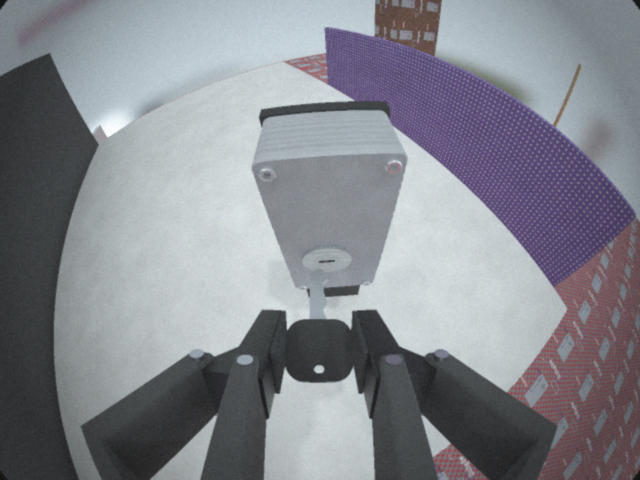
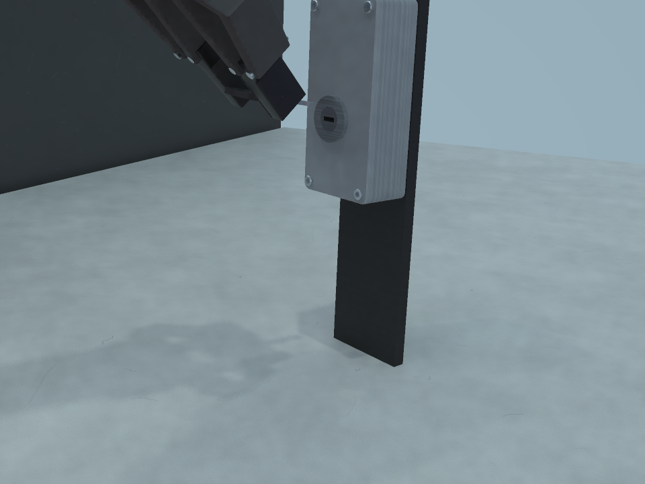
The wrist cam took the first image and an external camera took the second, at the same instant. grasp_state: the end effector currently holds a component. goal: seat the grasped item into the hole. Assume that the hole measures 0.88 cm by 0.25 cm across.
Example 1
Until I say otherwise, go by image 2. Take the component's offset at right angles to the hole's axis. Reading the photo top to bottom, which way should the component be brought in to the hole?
Toward the bottom
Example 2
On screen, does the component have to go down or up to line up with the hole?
Down
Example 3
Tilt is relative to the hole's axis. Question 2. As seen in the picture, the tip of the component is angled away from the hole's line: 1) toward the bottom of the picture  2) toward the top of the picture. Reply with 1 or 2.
1
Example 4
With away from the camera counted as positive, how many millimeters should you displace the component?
-2.7 mm
